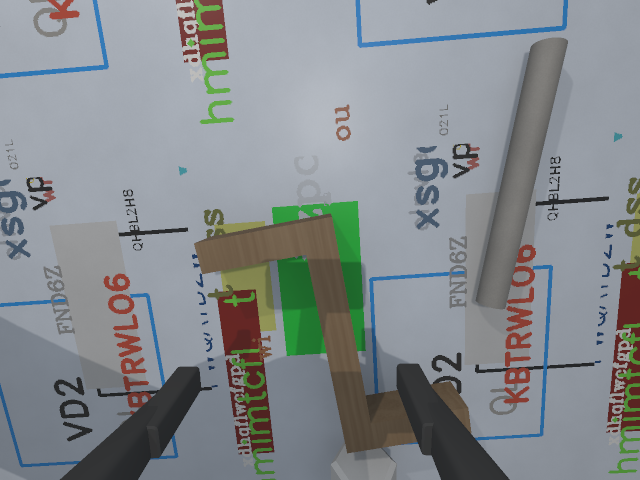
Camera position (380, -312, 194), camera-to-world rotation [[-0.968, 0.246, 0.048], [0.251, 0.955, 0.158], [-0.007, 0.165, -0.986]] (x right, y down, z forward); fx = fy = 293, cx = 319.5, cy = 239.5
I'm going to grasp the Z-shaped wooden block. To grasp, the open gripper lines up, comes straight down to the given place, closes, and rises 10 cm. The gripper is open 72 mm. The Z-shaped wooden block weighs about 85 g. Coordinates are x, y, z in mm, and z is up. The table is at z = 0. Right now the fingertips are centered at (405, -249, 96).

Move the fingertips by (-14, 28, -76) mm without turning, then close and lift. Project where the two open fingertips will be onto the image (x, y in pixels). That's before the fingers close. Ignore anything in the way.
(283, 337) and (396, 336)

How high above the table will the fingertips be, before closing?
20 mm

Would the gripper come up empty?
No

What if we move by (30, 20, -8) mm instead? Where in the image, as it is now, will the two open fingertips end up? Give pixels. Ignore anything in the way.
(155, 425) and (329, 423)

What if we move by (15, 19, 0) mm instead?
(179, 429) and (368, 427)
